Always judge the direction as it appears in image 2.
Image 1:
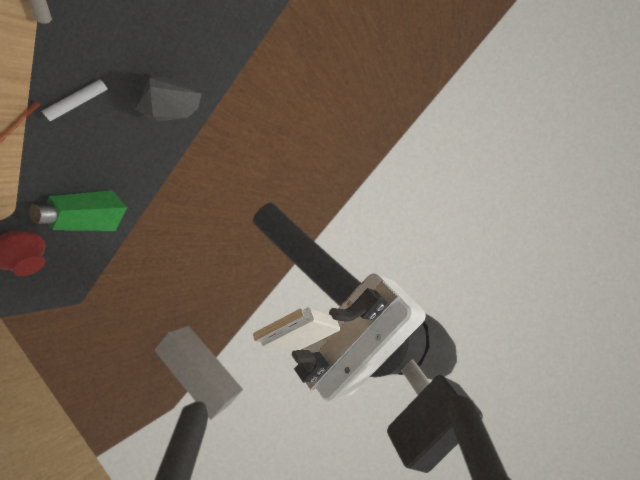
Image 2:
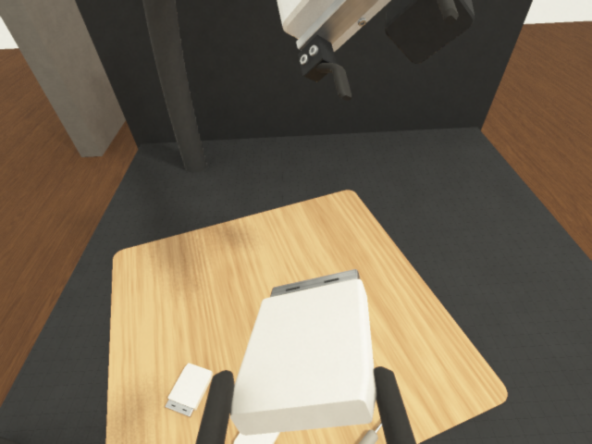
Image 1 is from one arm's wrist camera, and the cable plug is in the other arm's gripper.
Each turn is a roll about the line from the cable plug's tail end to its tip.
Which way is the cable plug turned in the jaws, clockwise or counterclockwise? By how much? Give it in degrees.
18° counterclockwise

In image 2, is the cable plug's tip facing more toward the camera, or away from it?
away

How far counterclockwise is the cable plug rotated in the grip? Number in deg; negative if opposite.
18
